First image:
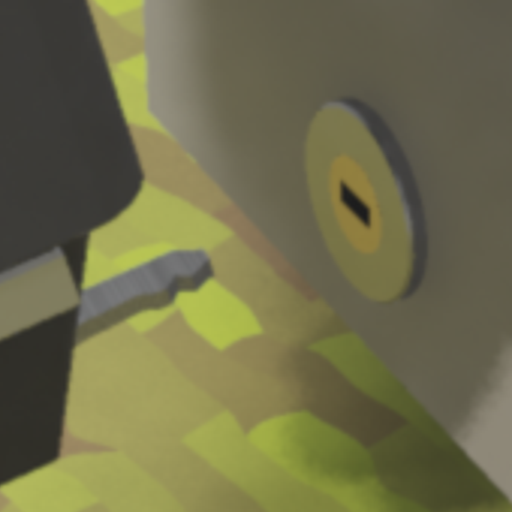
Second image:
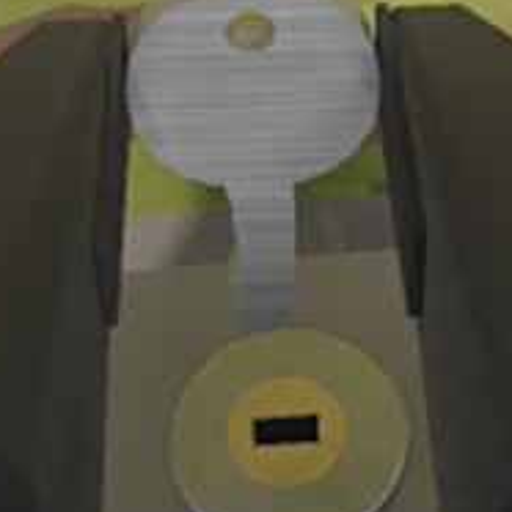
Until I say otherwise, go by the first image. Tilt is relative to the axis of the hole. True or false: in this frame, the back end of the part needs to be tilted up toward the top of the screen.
True

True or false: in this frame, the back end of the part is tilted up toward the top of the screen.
False

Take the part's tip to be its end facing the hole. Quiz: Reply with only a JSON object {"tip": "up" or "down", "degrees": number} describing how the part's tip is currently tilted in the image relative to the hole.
{"tip": "up", "degrees": 6}

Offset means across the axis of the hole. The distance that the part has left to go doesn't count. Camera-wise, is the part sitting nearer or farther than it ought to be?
farther

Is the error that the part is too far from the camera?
Yes

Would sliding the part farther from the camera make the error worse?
Yes

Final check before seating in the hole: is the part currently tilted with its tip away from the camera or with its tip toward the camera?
It is tilted with its tip 13° toward the camera.

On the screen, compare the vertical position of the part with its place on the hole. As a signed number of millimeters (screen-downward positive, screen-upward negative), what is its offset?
+1 mm

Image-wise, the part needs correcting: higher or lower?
Higher

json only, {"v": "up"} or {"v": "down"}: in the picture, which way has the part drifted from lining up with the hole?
{"v": "down"}
